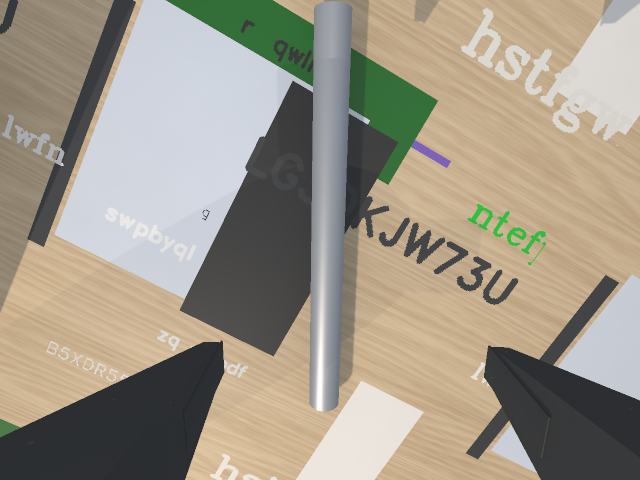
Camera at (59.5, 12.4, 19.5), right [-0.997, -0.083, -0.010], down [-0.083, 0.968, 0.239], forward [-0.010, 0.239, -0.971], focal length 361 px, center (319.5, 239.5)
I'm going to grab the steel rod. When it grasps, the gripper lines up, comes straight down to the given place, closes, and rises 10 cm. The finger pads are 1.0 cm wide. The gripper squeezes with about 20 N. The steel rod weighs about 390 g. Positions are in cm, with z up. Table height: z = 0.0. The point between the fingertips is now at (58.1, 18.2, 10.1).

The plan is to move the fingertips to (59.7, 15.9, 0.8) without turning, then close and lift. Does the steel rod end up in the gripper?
Yes

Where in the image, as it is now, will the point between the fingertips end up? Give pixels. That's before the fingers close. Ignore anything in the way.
(313, 220)
